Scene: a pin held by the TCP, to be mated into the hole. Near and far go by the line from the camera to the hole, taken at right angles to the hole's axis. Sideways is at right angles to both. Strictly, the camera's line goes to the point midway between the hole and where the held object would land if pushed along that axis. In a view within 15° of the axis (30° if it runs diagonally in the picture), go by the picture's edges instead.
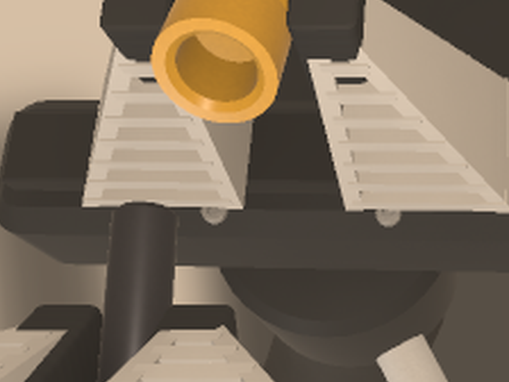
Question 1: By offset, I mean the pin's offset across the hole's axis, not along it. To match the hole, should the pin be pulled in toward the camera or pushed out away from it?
Pulled in

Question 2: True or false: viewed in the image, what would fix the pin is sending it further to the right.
True

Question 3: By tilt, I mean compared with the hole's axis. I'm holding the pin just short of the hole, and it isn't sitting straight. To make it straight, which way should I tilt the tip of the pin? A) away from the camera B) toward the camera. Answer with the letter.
A

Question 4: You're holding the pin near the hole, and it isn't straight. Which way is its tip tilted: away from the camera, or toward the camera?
toward

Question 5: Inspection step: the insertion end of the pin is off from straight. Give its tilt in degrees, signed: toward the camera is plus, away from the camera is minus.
22°

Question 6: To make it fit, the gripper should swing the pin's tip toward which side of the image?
Right
